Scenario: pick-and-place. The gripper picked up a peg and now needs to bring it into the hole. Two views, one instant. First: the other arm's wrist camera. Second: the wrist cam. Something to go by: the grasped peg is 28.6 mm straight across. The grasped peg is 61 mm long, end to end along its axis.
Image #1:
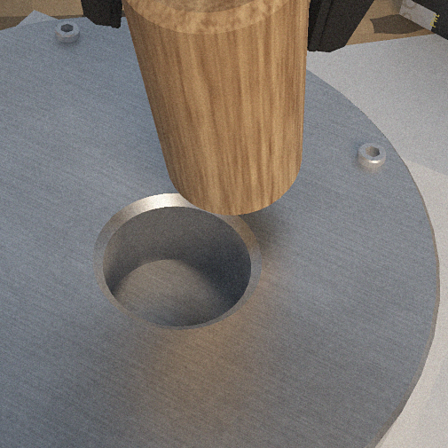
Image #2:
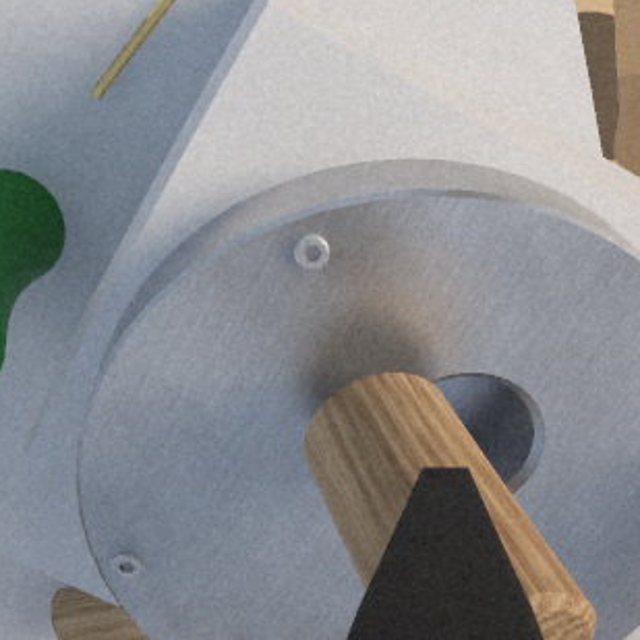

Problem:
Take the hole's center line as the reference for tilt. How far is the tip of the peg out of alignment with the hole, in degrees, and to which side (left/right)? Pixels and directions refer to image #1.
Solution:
7 degrees, right
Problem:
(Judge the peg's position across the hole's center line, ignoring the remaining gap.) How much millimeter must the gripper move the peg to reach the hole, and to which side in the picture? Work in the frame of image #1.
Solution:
9.8 mm to the left
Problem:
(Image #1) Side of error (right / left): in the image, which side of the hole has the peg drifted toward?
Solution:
Right
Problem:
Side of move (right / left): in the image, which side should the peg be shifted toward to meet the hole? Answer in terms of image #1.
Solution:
Left
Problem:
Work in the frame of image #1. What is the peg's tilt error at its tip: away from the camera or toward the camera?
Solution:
The tip is off by 14° away from the camera.
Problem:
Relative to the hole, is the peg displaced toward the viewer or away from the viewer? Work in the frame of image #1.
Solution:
Away from the viewer
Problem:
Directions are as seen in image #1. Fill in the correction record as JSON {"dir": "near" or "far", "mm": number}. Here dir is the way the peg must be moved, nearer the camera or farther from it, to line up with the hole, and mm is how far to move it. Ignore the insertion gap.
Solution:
{"dir": "near", "mm": 20.1}
